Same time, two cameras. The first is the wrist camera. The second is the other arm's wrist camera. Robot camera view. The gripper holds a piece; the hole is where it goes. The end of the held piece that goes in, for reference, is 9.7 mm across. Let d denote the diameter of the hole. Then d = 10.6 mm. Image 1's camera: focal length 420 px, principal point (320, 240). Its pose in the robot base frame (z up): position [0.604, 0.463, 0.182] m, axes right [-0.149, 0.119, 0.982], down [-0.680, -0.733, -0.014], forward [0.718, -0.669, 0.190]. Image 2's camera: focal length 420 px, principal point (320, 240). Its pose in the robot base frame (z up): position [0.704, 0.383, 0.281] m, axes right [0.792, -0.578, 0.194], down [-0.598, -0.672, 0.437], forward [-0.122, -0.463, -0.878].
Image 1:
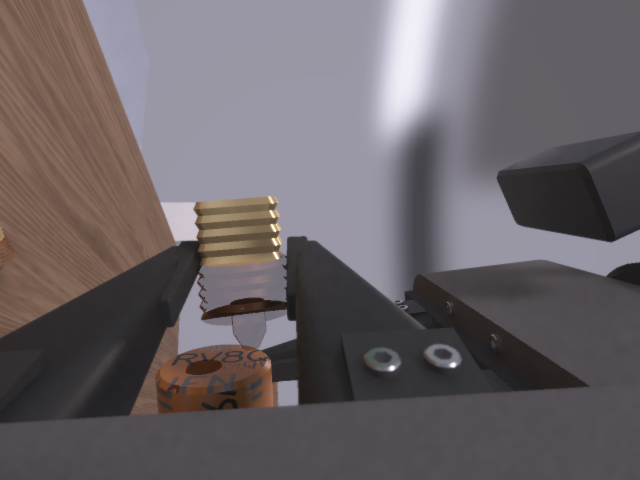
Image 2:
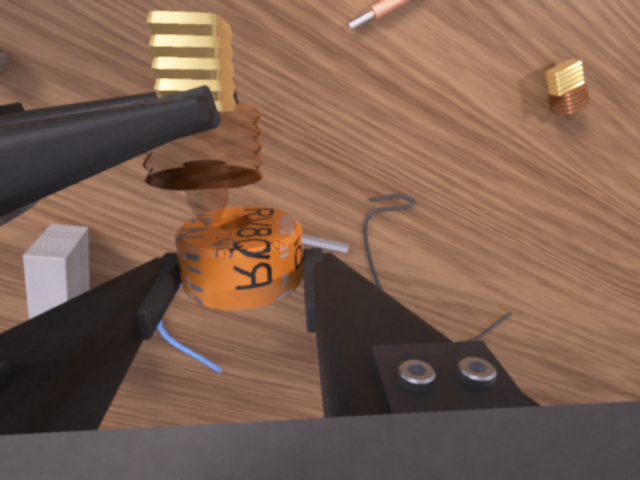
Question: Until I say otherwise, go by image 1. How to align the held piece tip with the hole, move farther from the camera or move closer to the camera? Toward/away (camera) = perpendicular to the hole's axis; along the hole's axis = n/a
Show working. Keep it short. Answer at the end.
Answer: Image 1: tip at (251, 347), hole at (203, 366)
Image 2: tip at (209, 220), hole at (232, 221)
Let g be the gap along the axis, d the offset away from image 1's camera, and s the offset to the right in image 1
s ≈ 14.1 mm
In image 1 it looks 3.5 mm out along the axis: 0.93 g + 0.38 d - 0.02 s = 3.5
In image 2 it looks -5.3 mm across the axis (right is positive): 1.0 d + 0.02 s = -5.3
Solving: g = 6.3 mm, d = -5.6 mm
=> farther
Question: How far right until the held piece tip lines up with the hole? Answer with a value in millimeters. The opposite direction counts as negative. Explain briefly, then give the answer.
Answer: Tip at (251, 347), hole at (203, 366)
Gap along the axis ≈ 6.4 mm
Pushed straight in, it lands at (252, 368)
Its miss has a component of 49.0 px right
Scale that way ≈ 3.47 px/mm
Offset = 49.0 / 3.47 = 14.1 mm
=> -14.1
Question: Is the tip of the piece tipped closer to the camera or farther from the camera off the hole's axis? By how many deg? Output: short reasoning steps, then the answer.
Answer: Tip at (251, 347)
30 mm back along its center line: (241, 245)
If it were straight, that would be at (246, 245)
The difference has a component of 0.5 px farther from the camera
At about 0.48 px/mm, that's 0.5 / 0.48 = 1.0 mm
Its back end leans asin(1.0 / 30) = 2° that way, so its tip points closer to the camera
=> 2 degrees closer
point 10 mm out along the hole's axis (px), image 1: (201, 334)
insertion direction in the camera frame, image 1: [0.03, 0.99, 0.12]
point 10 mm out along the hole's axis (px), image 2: (228, 187)
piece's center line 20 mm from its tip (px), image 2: (202, 135)
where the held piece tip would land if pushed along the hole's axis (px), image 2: (212, 244)
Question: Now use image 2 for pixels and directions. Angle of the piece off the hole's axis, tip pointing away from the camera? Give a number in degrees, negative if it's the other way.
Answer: -2
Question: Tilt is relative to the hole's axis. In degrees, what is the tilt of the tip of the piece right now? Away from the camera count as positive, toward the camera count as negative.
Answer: -2°
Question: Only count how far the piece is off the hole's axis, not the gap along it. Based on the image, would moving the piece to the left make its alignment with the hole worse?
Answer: Yes
